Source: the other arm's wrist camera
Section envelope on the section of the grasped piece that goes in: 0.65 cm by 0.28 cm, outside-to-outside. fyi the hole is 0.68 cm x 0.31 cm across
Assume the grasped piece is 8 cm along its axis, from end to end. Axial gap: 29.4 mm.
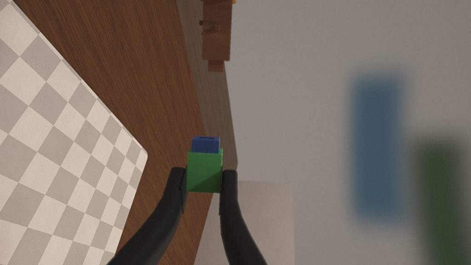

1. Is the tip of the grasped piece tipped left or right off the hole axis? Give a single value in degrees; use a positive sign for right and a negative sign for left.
1
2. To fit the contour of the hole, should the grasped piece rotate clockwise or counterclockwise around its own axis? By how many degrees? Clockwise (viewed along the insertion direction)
Unclear from this view: somewhere between 29 degrees clockwise and 3 degrees counterclockwise. I'd look again from closer, or from another side.
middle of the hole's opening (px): (206, 137)
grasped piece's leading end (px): (215, 71)
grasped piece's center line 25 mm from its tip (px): (217, 9)
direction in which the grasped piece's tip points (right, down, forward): [-0.05, 0.98, 0.20]
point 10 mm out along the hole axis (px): (207, 116)
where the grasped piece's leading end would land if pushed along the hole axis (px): (212, 138)
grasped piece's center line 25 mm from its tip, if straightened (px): (218, 10)
